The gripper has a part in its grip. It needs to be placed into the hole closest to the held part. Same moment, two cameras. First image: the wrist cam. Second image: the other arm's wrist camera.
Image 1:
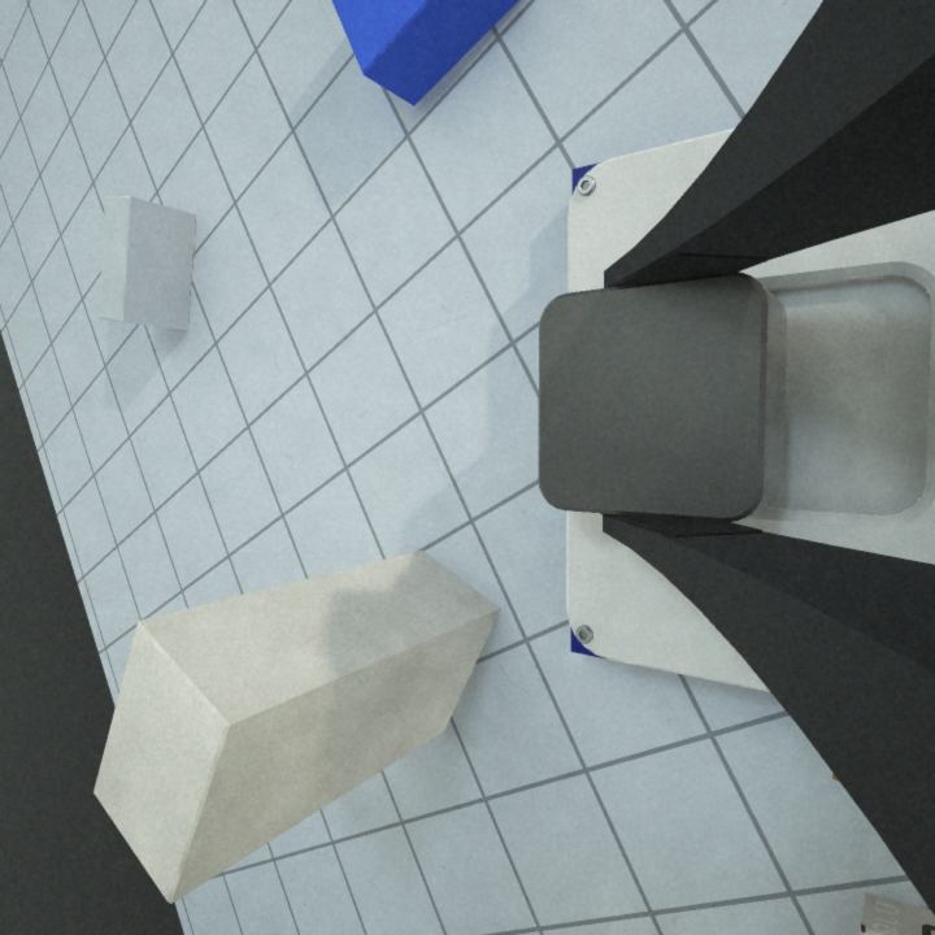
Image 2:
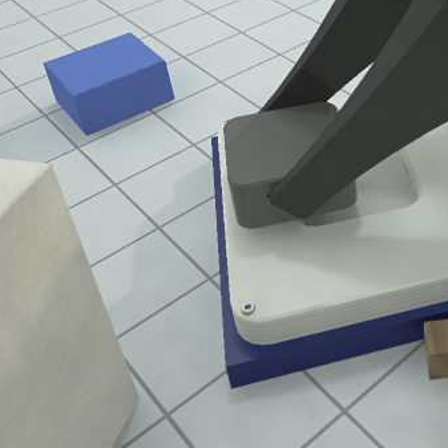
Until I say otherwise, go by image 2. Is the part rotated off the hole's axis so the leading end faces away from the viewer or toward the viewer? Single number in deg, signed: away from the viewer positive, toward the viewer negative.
-0.9
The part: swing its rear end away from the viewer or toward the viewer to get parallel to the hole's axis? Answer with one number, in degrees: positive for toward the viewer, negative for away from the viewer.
0.9
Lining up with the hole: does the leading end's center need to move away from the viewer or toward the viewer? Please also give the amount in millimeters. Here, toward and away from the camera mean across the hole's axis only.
2.6 mm away
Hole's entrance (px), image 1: (791, 398)
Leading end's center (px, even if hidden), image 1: (673, 404)
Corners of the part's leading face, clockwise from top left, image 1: (583, 314), (783, 292), (778, 509), (581, 497)
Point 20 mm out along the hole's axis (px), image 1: (772, 395)
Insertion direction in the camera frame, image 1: [0.57, -0.05, 0.82]
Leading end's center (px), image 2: (292, 182)
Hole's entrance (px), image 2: (351, 175)
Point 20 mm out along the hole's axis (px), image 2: (347, 134)
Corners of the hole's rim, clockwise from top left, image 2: (286, 152), (392, 131), (421, 200), (302, 225)
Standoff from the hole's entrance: 2.7 mm
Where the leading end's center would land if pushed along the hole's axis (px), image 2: (293, 187)
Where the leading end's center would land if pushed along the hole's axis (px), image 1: (677, 404)
